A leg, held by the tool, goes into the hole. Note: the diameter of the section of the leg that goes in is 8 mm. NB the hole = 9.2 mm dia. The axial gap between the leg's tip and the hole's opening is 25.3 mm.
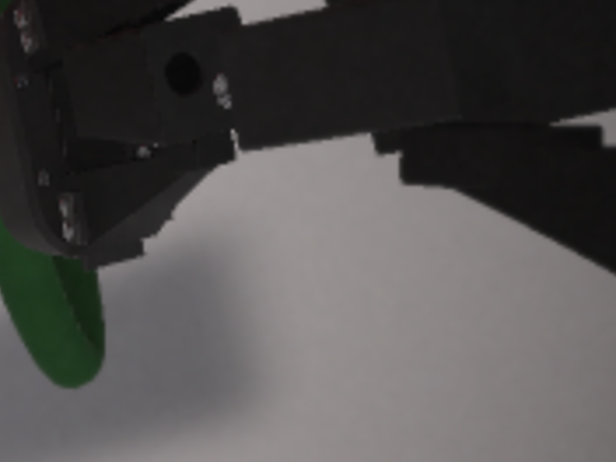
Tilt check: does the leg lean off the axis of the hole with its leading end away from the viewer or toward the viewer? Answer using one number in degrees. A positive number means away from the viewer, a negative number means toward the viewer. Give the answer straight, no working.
-1
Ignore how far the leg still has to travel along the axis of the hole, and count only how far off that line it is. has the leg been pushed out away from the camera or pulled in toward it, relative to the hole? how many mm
pulled in toward the camera, 2.5 mm
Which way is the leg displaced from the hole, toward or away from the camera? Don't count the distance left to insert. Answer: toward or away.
toward
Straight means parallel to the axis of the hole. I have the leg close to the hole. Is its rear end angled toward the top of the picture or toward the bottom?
Top
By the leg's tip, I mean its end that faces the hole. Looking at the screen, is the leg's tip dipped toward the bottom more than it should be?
Yes
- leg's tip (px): (228, 88)
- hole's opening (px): (185, 72)
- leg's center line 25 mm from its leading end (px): (295, 76)
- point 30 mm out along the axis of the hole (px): (247, 64)
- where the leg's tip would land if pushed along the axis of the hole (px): (177, 92)
